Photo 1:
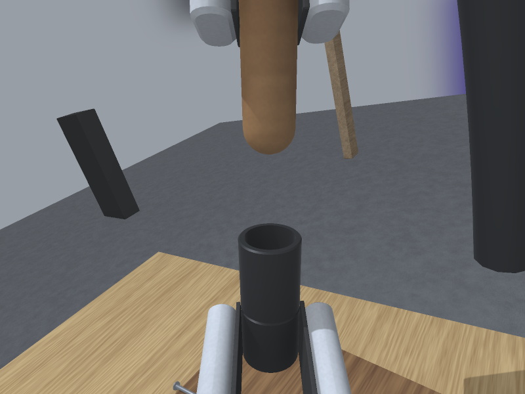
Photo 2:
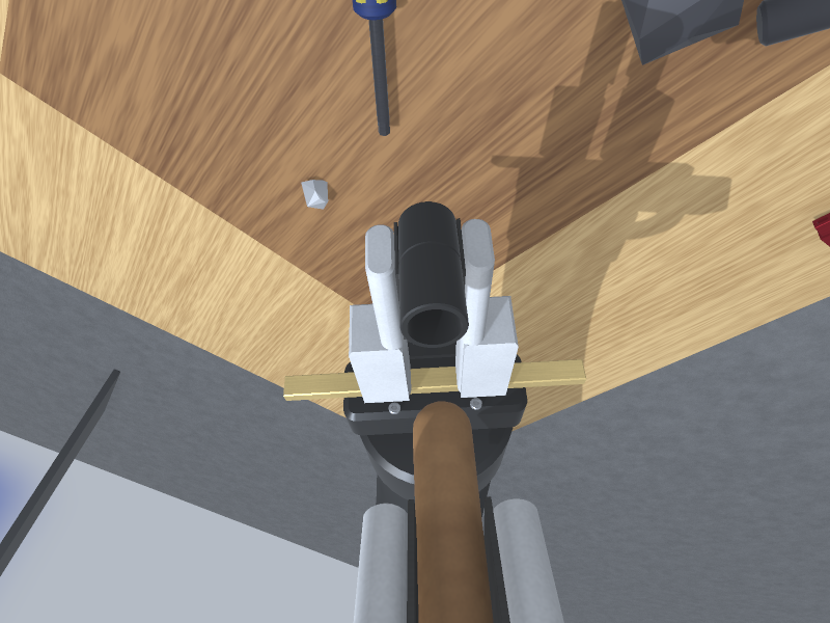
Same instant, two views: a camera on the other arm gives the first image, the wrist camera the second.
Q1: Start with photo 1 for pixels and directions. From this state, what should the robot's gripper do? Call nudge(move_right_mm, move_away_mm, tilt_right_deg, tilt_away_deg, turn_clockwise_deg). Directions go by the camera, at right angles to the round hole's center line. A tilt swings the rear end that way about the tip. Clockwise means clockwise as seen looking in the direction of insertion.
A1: nudge(0.0, -0.4, 0, 0, 0)
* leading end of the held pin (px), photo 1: x=269, y=153
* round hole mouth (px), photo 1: x=269, y=236
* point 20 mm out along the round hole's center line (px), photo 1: x=269, y=162
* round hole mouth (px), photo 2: x=434, y=327
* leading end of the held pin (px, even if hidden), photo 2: x=440, y=406
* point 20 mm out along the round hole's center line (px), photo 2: x=439, y=398
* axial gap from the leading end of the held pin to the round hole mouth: 22.2 mm
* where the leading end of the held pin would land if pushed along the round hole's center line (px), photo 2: x=434, y=326
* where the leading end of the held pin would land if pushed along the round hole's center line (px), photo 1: x=269, y=235
